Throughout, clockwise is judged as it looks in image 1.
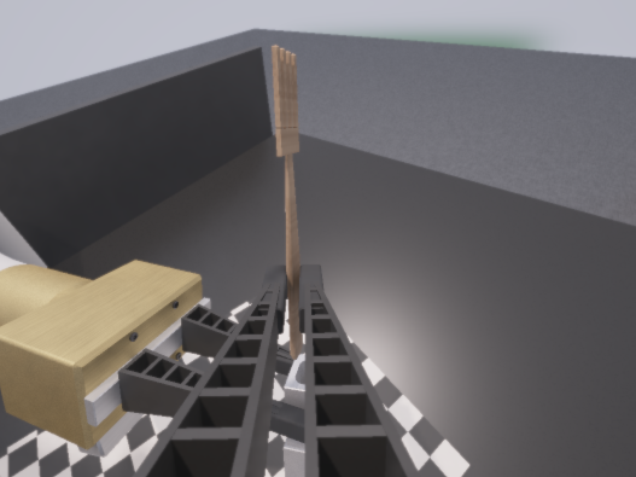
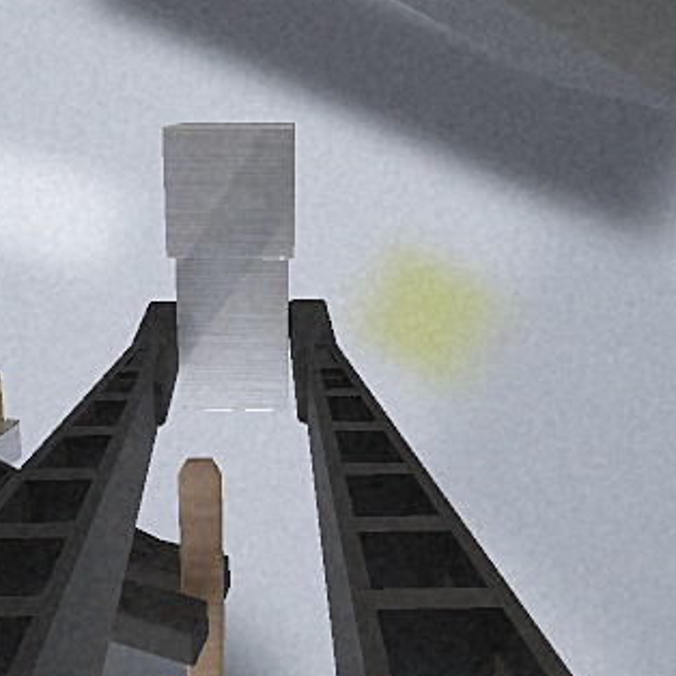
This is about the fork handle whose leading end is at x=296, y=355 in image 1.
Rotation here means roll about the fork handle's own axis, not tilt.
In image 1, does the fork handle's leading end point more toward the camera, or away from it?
Away
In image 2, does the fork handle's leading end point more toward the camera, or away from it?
Toward
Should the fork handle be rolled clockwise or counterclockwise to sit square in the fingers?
Counterclockwise
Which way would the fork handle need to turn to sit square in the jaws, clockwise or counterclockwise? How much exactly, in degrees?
20.0° counterclockwise
